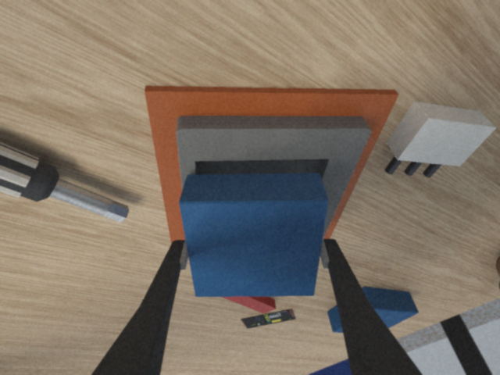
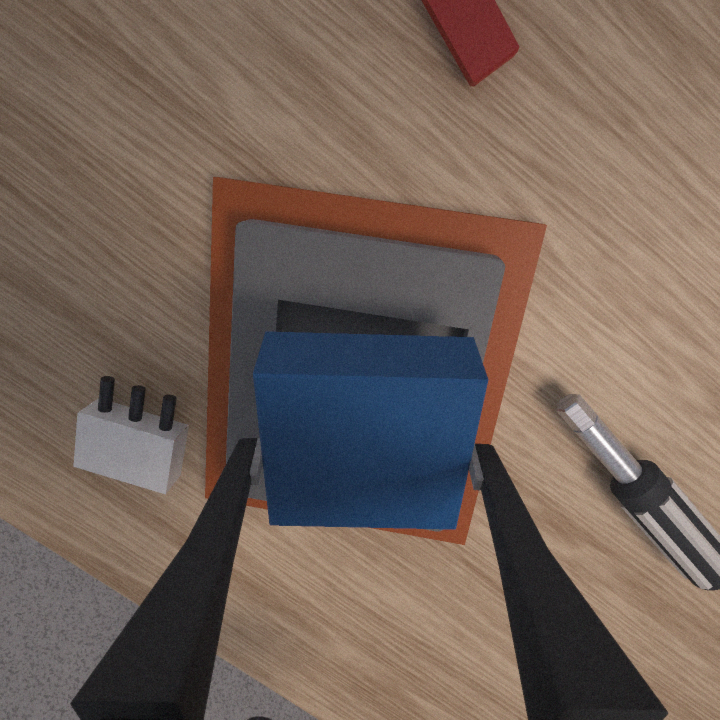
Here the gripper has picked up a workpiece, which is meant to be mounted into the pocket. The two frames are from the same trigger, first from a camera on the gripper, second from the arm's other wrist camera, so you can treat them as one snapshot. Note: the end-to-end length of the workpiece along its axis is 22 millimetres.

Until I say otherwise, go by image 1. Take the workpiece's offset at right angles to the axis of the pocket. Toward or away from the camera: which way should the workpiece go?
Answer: Toward the camera
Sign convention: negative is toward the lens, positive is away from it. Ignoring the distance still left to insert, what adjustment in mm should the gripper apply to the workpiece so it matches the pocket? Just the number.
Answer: -1.1
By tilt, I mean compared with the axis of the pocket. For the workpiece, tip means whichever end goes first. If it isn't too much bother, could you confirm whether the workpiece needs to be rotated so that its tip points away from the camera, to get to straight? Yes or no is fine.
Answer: No
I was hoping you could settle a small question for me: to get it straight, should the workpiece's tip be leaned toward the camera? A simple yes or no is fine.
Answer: Yes
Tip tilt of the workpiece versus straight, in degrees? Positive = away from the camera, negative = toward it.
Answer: +14°
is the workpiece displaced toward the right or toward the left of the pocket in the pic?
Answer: toward the left
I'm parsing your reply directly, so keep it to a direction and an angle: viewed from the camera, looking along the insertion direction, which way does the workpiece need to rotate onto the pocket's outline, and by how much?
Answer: clockwise 5°
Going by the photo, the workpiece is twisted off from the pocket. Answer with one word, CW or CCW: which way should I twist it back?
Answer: CW
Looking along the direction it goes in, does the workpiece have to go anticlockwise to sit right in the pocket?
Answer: No
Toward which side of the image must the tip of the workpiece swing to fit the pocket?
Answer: Left
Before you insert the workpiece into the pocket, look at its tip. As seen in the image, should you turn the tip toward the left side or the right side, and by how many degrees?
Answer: The left side, 5 degrees
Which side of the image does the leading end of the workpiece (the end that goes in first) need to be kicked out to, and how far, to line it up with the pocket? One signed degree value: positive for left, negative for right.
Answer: 5°
